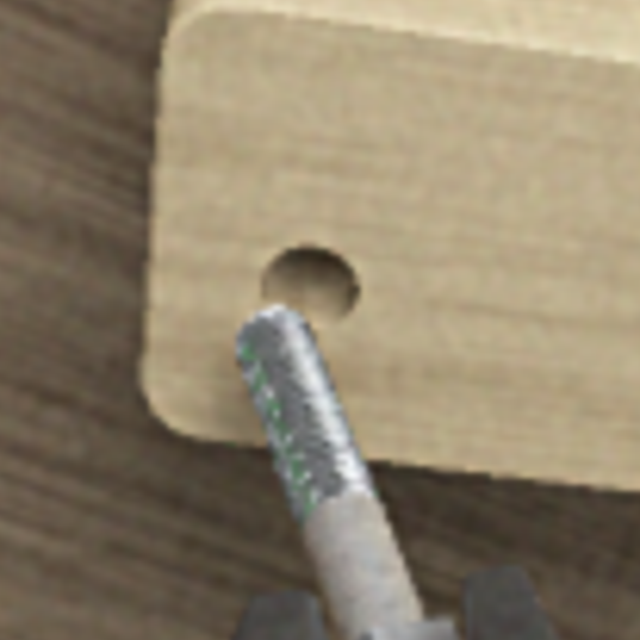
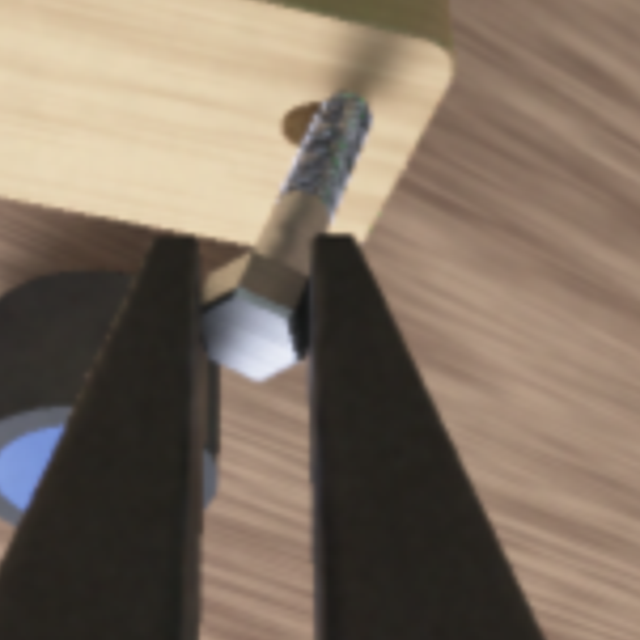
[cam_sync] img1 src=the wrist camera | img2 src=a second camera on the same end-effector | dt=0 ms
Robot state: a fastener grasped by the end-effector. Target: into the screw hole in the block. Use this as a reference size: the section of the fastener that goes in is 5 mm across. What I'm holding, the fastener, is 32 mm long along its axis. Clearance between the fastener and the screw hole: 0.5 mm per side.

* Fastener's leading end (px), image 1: [271, 335]
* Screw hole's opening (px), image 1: [310, 288]
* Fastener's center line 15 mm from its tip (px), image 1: [338, 511]
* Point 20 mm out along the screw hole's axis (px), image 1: [293, 495]
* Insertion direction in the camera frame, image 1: [0.01, -0.71, 0.70]
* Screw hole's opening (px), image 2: [314, 126]
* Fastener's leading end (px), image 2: [347, 114]
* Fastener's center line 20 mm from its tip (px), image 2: [288, 246]
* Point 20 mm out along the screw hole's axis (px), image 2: [320, 300]
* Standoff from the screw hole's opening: 0.9 mm
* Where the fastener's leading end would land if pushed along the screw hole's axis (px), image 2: [346, 107]
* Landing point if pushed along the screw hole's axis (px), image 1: [272, 326]
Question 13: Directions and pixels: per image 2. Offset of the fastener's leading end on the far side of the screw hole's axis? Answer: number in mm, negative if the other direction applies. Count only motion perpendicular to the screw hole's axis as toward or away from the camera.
-2.2
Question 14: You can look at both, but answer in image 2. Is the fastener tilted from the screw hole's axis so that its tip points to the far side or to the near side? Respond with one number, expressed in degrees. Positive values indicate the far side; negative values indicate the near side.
13
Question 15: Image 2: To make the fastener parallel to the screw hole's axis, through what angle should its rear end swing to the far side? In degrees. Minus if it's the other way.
13
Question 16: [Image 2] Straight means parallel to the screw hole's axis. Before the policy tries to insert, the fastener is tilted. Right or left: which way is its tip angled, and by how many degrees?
Right, 15 degrees
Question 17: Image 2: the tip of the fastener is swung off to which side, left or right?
right
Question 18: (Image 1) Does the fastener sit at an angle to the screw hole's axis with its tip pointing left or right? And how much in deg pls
19° left
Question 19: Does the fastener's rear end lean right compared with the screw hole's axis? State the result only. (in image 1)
Yes
